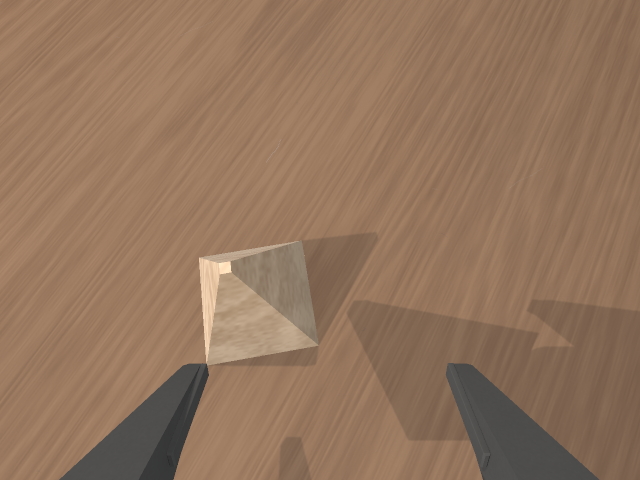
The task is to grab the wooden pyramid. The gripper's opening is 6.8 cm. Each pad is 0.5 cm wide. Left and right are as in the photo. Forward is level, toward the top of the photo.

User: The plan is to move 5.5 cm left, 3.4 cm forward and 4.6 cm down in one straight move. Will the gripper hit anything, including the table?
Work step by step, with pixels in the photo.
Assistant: Path of the gripper's tip: [326, 368] to [199, 285]
Height above the table: 5.3 cm to 0.7 cm
After 6.6 cm, a finger hits the wooden pyramid at [298, 299].
Answer: Yes.
